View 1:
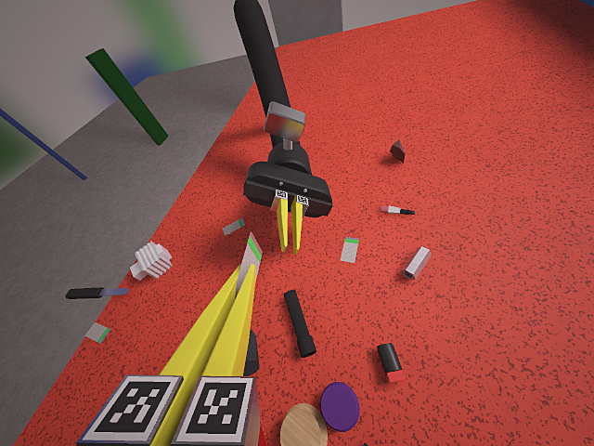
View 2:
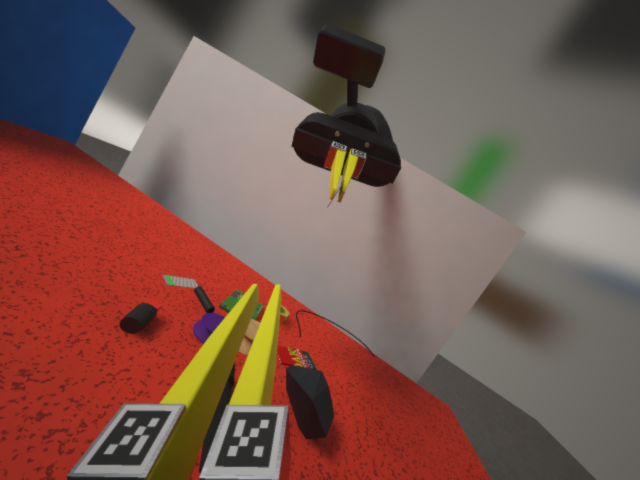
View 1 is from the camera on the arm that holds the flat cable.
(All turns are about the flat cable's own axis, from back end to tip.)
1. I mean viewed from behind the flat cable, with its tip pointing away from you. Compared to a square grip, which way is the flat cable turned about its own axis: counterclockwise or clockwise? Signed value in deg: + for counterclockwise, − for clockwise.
+13
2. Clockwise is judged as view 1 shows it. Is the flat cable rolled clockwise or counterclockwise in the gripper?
counterclockwise
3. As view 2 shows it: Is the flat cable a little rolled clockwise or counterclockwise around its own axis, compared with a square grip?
clockwise
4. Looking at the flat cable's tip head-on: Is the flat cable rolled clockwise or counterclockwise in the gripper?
clockwise
